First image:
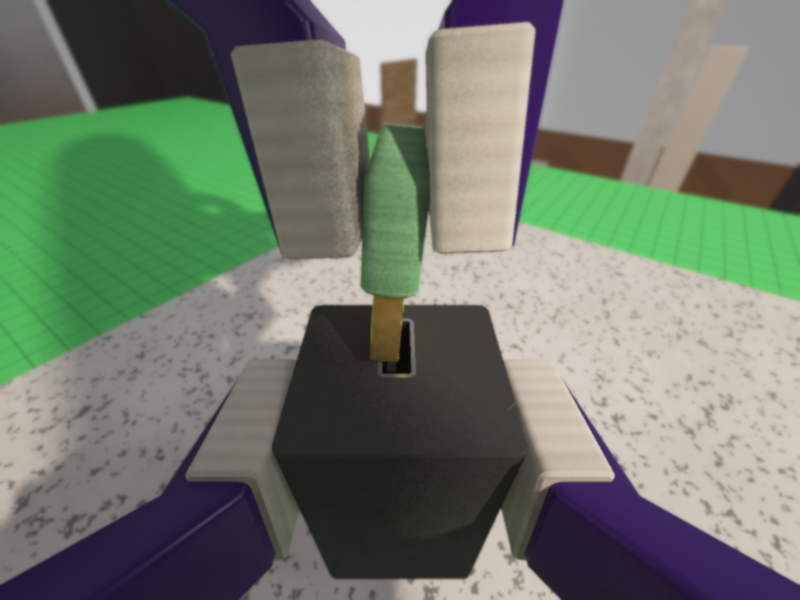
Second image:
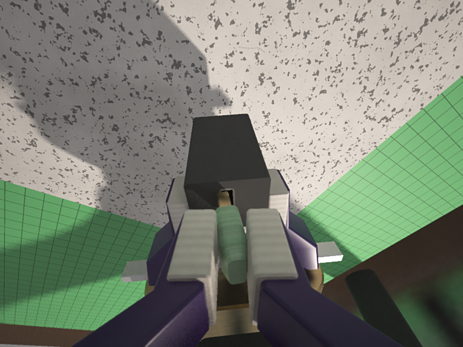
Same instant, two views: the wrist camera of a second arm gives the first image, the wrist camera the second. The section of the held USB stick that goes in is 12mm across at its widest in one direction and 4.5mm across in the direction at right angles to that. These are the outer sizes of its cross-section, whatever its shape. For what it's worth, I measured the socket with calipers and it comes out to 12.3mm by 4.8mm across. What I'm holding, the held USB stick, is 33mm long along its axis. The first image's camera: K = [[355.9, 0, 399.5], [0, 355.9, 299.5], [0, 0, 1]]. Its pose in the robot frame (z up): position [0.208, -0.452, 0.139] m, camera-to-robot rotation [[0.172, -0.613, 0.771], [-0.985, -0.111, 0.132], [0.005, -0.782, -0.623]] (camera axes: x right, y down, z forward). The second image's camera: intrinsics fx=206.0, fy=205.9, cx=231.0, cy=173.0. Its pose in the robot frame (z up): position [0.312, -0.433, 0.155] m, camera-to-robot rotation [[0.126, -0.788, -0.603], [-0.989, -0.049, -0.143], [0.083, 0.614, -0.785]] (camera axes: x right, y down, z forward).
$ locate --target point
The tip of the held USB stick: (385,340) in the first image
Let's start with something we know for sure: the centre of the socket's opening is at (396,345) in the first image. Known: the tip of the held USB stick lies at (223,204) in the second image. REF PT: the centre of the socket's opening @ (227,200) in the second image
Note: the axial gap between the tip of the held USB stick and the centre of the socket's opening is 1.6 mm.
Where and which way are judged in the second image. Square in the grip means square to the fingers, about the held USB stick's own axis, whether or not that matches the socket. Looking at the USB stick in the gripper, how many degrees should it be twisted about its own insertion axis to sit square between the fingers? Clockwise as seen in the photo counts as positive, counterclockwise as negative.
1.9°

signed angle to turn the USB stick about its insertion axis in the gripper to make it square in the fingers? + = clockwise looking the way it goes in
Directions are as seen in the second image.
+1.9°

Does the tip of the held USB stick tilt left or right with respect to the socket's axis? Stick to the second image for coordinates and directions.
left

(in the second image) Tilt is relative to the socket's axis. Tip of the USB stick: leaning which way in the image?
Left

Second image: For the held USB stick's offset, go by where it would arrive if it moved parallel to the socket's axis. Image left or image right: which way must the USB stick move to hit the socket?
Image right

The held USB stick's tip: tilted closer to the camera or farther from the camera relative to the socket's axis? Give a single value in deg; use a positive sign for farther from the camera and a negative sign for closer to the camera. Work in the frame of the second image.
+12.6

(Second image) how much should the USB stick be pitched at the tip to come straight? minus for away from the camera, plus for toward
+12.6°
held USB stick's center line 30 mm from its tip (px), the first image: (401,150)
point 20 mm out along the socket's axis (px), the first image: (396,245)
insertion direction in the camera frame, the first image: [0.00, 0.77, 0.64]
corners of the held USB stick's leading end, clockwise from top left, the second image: (216,192), (227,191), (229,214), (219,216)
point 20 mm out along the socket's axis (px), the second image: (231,242)
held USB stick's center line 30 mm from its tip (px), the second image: (235,263)
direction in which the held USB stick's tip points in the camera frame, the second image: [-0.15, -0.44, 0.88]
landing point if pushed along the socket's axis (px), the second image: (223,201)
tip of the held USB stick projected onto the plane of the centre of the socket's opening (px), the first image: (385,346)

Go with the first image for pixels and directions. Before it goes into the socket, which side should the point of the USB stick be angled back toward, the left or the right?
It should be angled back toward the right.

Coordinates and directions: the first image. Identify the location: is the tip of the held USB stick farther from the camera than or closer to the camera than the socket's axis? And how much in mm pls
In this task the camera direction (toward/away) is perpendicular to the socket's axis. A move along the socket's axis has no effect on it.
closer, 0.1 mm
